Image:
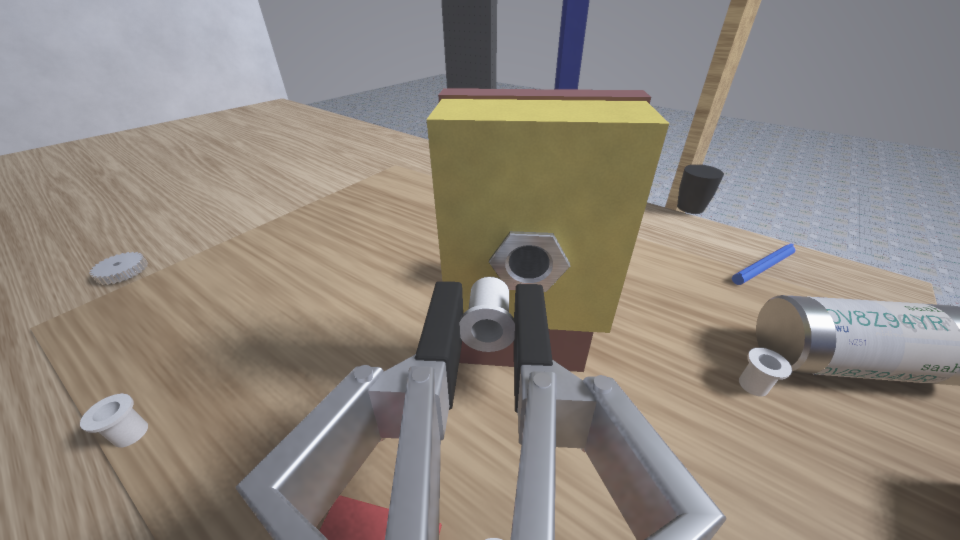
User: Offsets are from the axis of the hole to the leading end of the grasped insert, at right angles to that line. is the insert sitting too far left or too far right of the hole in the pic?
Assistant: too far left

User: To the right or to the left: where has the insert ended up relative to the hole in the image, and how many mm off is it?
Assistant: To the left, 14.9 mm

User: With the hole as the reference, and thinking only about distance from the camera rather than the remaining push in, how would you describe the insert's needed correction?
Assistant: Closer to the camera

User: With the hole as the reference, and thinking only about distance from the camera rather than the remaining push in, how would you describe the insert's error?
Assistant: Further from the camera than the target

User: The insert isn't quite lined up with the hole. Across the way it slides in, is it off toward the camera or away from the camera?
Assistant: away

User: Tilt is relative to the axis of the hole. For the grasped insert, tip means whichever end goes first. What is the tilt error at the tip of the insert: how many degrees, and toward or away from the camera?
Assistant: 3.7° away from the camera

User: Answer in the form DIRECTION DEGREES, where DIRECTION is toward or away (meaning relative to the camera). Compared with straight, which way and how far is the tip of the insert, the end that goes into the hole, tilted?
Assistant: away 3.7

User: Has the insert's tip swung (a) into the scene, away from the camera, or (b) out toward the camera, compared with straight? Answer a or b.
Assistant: a

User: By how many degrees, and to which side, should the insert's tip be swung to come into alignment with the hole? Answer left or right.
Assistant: 2.2 degrees, right
